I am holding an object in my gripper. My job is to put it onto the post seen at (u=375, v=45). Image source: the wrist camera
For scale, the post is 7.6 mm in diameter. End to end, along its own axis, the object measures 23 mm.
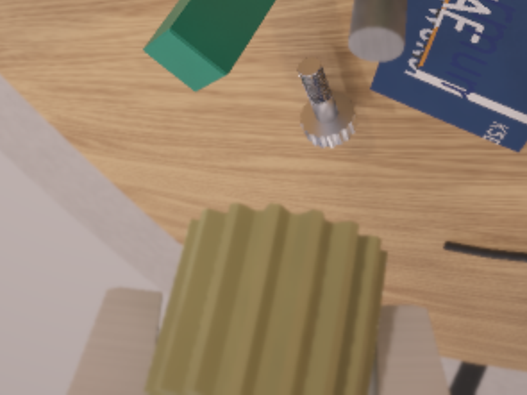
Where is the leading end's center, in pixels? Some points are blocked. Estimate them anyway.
[287, 245]

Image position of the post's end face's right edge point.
[403, 48]

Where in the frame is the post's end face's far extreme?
[372, 61]

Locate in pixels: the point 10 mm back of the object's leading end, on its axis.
[272, 316]

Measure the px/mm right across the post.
7.4

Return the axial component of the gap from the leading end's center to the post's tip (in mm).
25.3

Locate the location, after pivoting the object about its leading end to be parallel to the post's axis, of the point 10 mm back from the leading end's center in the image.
[272, 316]

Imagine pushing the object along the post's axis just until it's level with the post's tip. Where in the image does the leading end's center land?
[316, 88]

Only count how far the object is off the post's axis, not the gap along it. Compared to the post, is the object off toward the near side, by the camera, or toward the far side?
Toward the far side, 12.3 mm.
